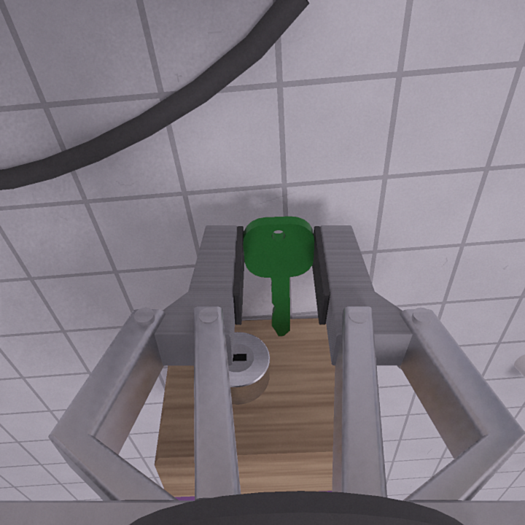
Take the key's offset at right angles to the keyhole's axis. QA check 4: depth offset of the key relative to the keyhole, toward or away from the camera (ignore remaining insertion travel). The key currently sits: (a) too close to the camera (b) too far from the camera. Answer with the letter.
b
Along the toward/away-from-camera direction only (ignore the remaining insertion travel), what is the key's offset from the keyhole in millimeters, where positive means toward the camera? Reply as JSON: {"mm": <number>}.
{"mm": -4}
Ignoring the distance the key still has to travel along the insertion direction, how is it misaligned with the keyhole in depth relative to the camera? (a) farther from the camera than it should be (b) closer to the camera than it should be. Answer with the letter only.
a
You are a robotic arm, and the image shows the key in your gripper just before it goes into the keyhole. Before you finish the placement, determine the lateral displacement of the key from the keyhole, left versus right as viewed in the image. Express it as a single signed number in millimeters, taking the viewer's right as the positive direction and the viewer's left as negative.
+16 mm
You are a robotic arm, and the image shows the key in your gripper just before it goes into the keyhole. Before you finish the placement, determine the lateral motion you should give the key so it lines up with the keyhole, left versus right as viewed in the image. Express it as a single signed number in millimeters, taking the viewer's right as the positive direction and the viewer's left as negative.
-16 mm
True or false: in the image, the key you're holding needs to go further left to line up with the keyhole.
True
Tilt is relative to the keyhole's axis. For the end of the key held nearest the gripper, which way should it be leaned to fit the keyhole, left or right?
right
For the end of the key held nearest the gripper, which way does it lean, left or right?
left
